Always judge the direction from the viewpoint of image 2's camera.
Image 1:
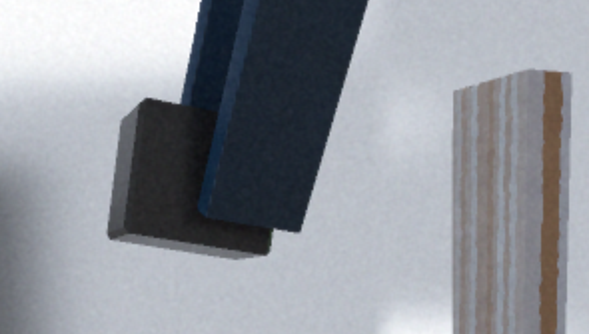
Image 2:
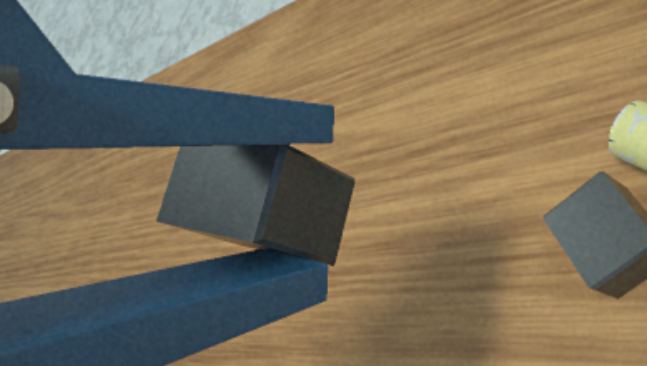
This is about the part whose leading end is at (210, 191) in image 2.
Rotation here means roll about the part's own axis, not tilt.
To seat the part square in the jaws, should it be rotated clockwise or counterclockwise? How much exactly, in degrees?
19° counterclockwise
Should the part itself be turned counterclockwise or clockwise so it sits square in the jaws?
Counterclockwise
